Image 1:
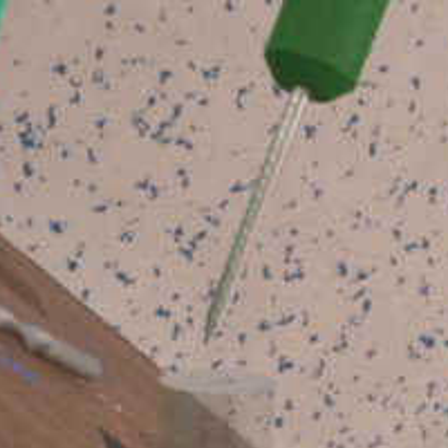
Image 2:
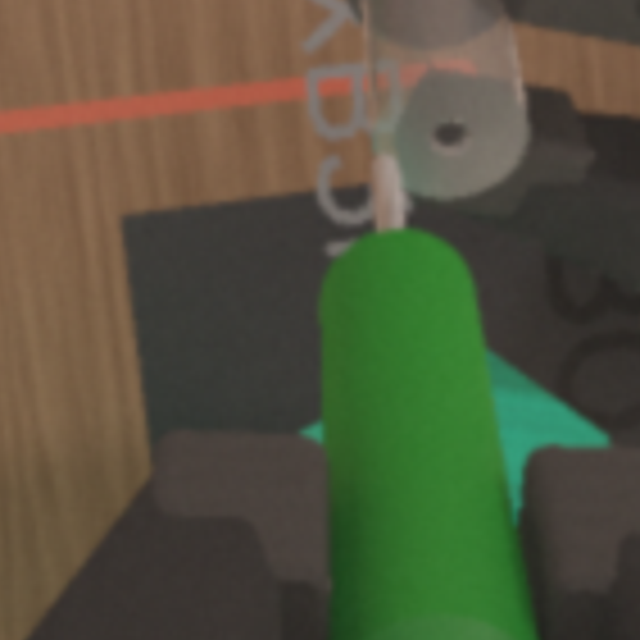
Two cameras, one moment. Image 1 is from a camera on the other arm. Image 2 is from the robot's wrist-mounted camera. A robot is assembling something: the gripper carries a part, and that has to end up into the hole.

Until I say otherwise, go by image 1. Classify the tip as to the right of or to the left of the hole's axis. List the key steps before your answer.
Tip at [204, 345], hole at [218, 381]
Gap along the axis ≈ 2.8 mm
Pushed straight in, it lands at [203, 370]
Its miss has a component of 15.4 px left
Scale that way ≈ 9.07 px/mm
Offset = 15.4 / 9.07 = 1.7 mm
Answer: left

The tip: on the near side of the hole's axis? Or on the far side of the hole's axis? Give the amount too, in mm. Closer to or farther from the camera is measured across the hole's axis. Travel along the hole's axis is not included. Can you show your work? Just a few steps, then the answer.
Image 1: tip at [204, 345], hole at [218, 381]
Image 2: tip at [383, 154], hole at [450, 137]
Let g be the gap along the axis, d the offset away from image 1's camera, and s the offset to the right in image 1
s ≈ -1.7 mm
In image 1 it looks 3.9 mm out along the axis: 0.98 g + 0.21 d = 3.9
In image 2 it looks -5.5 mm across the axis (right is positive): -0.84 d + 0.54 s = -5.5
Solving: g = 2.8 mm, d = 5.5 mm
Answer: 5.5 mm to the far side

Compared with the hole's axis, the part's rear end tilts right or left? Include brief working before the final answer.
Tip at [204, 345]
30 mm back along its center line: [306, 78]
If it were straight, that would be at [218, 50]
The difference has a component of 91.1 px right
At about 9.62 px/mm, that's 91.1 / 9.62 = 9.5 mm
Its rear end leans asin(9.5 / 30) = 18° that way, so its tip points left
Answer: right

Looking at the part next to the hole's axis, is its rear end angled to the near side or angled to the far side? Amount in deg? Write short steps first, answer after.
If it were straight, the part would be seen about 80° from end-on
It's seen about 90° from end-on
Its rear end leans 90 - 80 = 10° to the far side, so its tip points to the near side
Answer: 10 deg to the far side

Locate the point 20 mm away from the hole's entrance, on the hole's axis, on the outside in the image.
[228, 185]

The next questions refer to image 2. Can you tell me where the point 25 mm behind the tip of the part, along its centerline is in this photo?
[394, 270]

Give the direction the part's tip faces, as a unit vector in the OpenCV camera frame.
[0.01, -0.47, 0.88]

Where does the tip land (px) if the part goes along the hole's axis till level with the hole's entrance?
[381, 132]
